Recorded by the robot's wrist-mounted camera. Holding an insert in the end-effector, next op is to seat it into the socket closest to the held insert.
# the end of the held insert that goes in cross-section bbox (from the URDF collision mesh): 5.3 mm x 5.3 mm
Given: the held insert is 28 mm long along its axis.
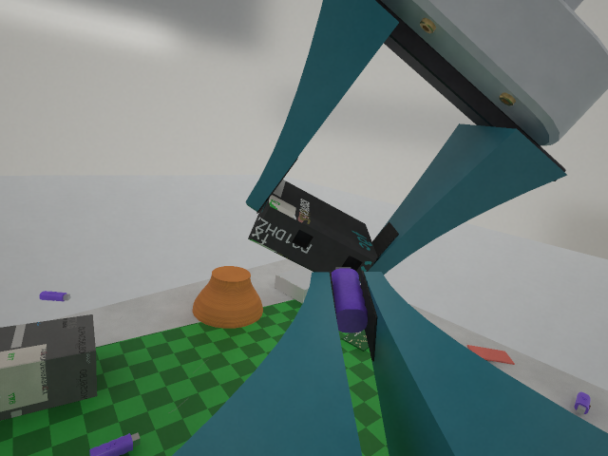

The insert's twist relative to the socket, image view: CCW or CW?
CCW
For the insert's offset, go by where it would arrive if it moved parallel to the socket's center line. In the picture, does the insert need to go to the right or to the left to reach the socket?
It needs to go to the right.
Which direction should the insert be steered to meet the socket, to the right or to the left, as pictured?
It should be steered to the right.
